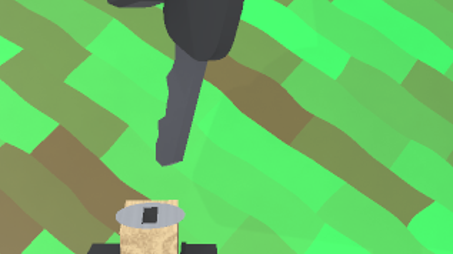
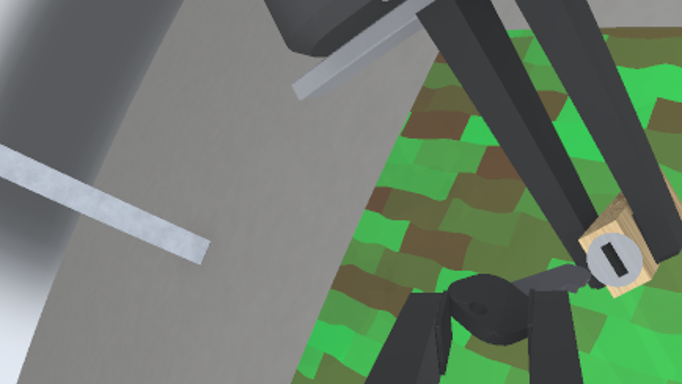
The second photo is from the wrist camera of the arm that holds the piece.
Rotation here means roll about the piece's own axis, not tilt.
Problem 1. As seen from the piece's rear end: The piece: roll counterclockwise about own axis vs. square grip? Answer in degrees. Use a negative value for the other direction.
-27

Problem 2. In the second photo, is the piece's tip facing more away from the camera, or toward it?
away

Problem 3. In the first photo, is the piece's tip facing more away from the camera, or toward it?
away

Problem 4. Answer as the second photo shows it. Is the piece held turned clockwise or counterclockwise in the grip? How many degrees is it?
clockwise, 27°

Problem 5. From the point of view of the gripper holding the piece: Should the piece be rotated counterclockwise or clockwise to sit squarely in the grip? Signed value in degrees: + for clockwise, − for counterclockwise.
-27

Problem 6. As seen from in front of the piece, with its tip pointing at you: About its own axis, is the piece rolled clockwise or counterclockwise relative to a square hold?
counterclockwise
